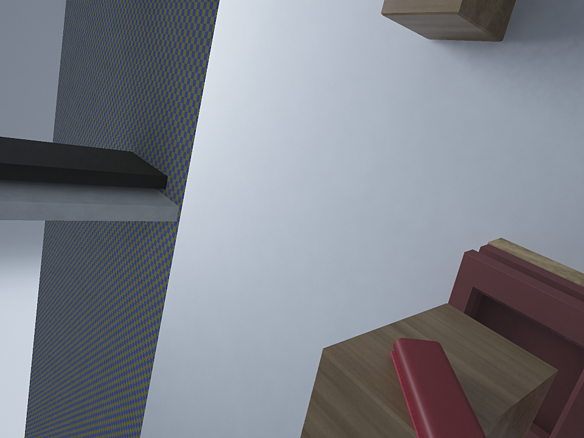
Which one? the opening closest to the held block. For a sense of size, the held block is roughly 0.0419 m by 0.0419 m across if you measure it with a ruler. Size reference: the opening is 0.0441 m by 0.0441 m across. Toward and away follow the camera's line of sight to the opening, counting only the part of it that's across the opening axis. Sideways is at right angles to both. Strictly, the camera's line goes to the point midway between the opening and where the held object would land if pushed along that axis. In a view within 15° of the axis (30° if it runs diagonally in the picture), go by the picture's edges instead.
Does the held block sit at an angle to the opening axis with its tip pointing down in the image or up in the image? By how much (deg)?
down, 1°
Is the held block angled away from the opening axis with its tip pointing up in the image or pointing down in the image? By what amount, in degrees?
down, 1°
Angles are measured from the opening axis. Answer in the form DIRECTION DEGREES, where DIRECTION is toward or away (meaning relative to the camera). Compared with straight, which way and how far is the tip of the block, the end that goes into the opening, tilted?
away 4
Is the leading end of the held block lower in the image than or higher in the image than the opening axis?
higher
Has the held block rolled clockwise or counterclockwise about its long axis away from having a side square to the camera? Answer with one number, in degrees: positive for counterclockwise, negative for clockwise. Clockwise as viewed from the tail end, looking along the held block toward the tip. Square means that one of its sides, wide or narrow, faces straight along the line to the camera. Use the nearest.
26
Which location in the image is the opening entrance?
(508, 365)
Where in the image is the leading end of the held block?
(478, 379)
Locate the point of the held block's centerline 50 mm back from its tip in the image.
(396, 431)
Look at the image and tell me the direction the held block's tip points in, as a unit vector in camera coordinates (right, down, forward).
[0.77, -0.08, 0.63]
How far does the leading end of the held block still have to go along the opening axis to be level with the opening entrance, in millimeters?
22.8 mm
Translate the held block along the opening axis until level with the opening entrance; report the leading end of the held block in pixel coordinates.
(508, 358)
